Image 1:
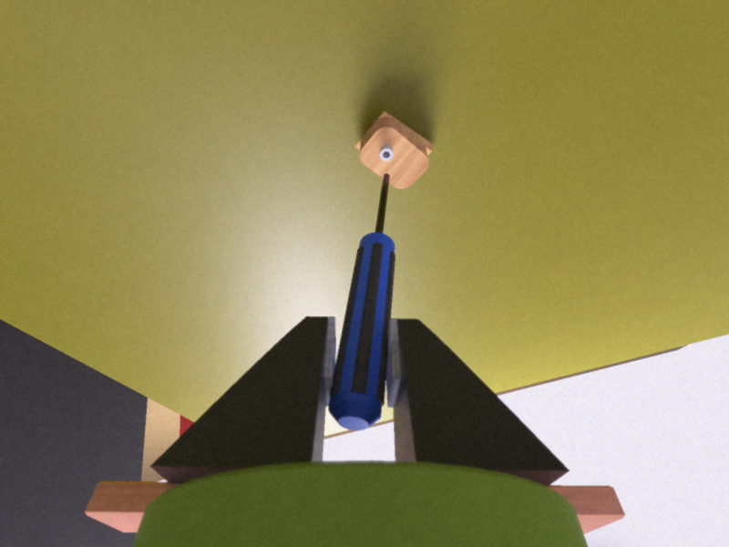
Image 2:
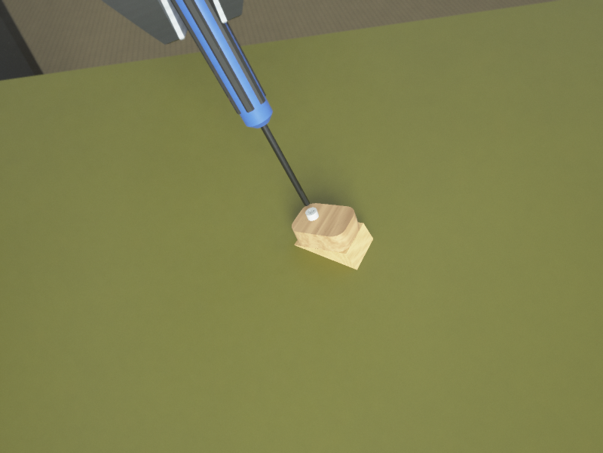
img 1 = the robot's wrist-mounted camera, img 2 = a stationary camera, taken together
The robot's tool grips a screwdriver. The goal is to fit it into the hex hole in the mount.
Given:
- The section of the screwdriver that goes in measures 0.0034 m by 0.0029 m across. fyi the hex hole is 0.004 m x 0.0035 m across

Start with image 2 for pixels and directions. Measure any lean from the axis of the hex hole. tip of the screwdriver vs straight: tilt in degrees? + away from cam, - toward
-2°
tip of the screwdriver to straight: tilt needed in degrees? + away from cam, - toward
+2°
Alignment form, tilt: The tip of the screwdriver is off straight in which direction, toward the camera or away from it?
The tip is off straight by 2° toward the camera.
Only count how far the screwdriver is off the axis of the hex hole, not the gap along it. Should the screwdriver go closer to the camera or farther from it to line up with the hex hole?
Farther
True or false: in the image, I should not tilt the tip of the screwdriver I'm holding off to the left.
False
